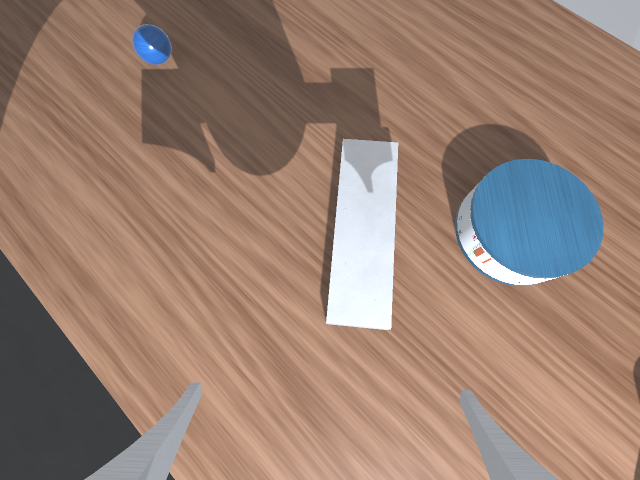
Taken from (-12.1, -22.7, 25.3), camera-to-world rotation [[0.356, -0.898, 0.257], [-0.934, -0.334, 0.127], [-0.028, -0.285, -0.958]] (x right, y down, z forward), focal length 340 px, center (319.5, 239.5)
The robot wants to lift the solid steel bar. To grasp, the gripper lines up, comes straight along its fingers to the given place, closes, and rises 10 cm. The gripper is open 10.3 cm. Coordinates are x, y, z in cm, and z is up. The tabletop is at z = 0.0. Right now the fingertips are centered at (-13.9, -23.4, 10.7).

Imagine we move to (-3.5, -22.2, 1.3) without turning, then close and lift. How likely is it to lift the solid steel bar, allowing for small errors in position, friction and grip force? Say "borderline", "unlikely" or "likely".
likely

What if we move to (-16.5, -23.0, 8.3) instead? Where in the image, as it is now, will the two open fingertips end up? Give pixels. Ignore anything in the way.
(188, 435) and (418, 443)
